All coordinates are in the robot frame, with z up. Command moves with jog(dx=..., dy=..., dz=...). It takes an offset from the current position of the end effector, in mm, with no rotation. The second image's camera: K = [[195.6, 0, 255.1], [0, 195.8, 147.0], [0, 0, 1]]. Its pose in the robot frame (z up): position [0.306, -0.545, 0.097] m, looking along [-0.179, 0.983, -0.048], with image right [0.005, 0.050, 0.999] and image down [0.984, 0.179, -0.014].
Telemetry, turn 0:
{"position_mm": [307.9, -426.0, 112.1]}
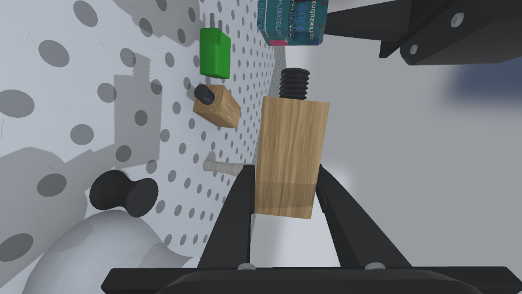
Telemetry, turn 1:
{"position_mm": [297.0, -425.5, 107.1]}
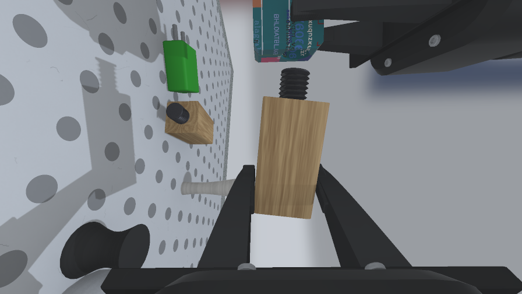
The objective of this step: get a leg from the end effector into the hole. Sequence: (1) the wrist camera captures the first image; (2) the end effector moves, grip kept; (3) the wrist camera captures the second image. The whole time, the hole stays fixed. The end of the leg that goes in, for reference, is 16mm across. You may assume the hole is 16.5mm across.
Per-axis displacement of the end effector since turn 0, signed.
[-10.9, 0.5, -5.0]
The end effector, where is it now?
[297.0, -425.5, 107.1]
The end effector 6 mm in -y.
jog(dx=0.0, dy=-6.0, dz=0.0)
